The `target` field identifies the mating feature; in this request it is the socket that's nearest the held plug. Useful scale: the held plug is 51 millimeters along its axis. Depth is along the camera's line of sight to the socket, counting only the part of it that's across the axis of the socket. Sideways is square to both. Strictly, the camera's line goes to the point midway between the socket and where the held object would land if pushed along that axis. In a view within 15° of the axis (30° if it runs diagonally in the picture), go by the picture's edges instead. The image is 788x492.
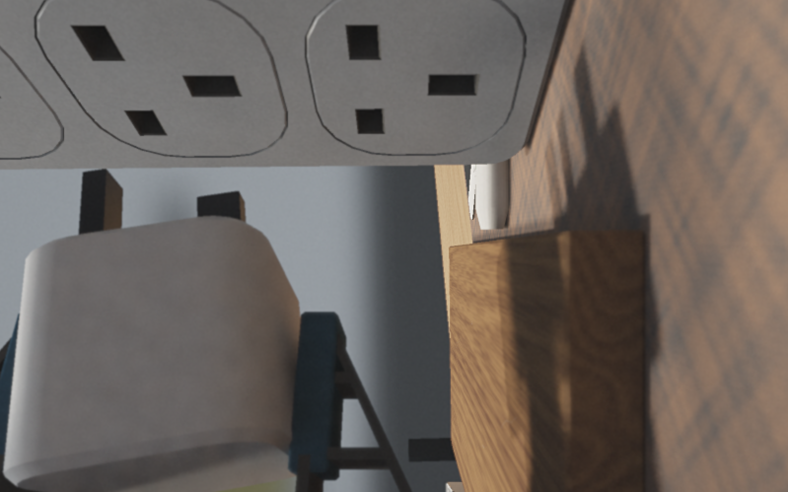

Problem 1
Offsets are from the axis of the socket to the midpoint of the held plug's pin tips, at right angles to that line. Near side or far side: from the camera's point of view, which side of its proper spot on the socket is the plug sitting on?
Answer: Far side
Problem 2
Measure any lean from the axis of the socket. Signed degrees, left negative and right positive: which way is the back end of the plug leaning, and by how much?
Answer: +7°
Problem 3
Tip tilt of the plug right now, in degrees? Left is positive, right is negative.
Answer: +7°
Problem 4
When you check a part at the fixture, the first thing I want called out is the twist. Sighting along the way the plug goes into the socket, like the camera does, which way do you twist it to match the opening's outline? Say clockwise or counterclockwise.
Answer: clockwise
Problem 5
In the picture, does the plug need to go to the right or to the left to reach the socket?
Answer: It needs to go to the left.
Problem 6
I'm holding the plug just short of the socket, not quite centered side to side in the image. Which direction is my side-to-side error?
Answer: Rightward.
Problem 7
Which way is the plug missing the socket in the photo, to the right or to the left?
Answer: It's missing it to the right.
